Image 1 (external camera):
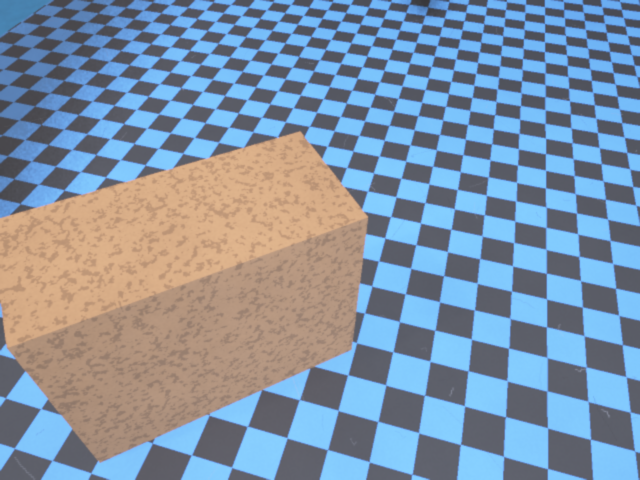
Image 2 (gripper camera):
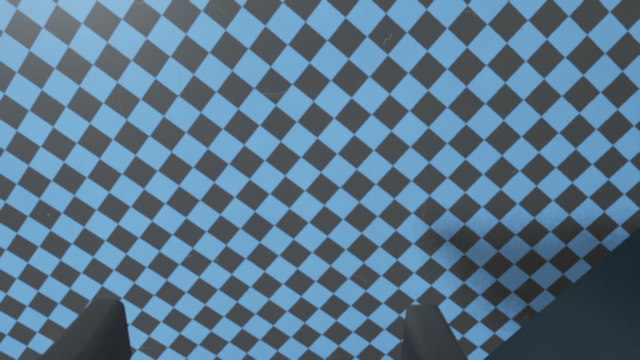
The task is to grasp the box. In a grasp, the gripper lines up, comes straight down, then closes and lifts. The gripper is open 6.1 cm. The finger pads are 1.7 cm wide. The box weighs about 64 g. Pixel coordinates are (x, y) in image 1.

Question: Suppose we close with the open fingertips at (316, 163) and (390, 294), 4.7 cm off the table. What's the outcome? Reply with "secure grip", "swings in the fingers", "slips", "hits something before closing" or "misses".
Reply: slips
